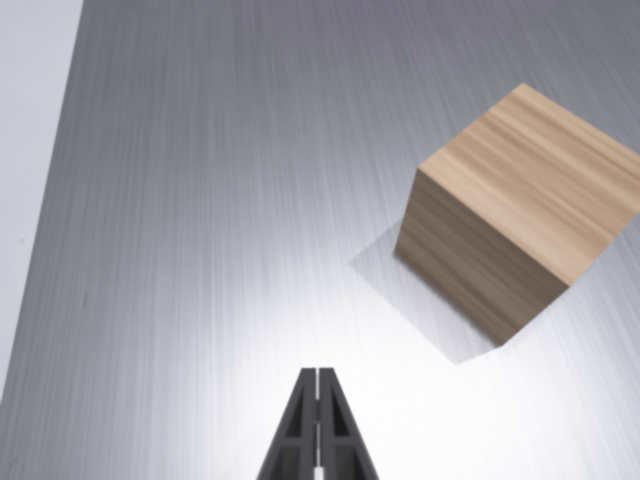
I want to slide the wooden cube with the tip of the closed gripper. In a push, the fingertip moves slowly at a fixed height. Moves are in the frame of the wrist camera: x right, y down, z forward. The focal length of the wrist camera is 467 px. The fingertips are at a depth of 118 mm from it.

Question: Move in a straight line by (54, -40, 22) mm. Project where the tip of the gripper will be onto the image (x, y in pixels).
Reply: (498, 230)

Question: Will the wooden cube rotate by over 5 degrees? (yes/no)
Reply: no
